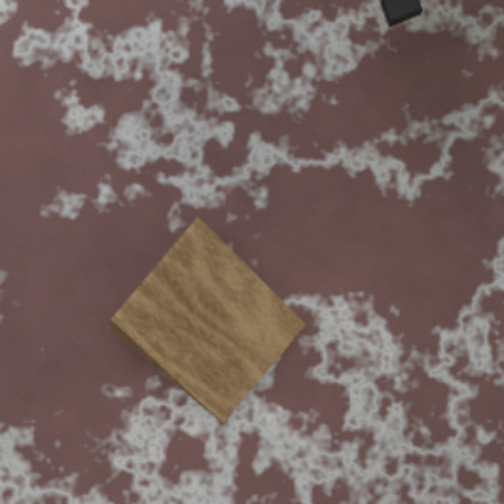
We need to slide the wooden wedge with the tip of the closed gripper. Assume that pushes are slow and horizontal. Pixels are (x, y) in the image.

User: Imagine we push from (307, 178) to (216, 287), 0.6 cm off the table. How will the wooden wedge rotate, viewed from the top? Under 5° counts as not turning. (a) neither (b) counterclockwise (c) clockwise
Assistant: a
